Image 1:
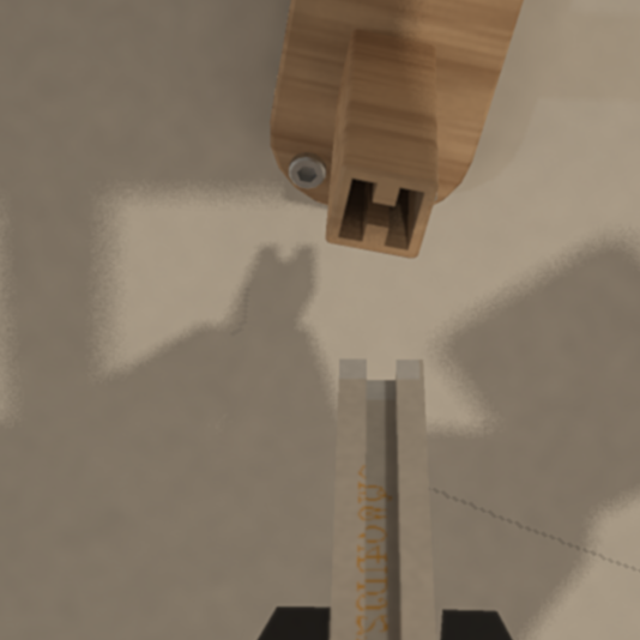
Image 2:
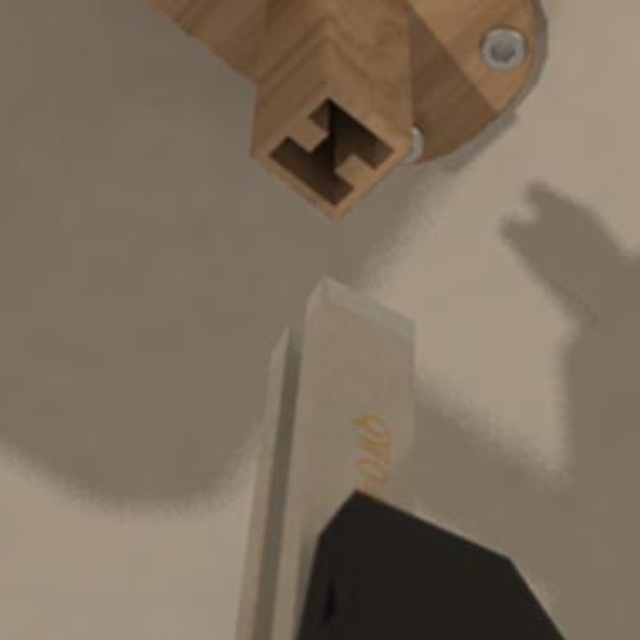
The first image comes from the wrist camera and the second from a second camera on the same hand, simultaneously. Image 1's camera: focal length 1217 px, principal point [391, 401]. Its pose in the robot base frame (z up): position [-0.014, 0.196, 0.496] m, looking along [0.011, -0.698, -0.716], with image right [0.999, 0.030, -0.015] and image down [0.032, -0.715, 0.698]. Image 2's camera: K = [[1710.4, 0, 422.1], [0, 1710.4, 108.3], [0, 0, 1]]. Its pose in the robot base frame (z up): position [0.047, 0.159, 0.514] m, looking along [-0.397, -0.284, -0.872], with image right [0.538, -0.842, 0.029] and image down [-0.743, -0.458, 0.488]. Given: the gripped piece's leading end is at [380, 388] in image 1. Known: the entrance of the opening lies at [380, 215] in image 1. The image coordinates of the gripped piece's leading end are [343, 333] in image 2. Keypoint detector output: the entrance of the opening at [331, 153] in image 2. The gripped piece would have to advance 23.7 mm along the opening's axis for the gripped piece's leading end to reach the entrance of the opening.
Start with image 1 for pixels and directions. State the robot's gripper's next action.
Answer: Swing the gripped piece's tail end 3° farther from the camera, pivoting on its tip. Turn it 12° clockwise, as seen from its tail end. Move the gripped piece 0.5 mm left and 1.1 mm closer to the camera. Then push it straight in.
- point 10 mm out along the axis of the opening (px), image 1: [378, 278]
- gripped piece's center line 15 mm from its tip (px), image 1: [381, 516]
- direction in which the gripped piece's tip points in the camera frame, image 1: [-0.01, -0.66, 0.75]
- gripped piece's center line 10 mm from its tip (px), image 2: [337, 423]
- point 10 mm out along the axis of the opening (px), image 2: [329, 221]
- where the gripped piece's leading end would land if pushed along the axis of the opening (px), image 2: [346, 154]
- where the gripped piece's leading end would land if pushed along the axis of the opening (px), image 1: [385, 224]
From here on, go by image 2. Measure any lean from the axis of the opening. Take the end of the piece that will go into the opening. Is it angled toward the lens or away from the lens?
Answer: Away from the lens
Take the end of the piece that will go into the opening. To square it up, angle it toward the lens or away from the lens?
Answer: Toward the lens
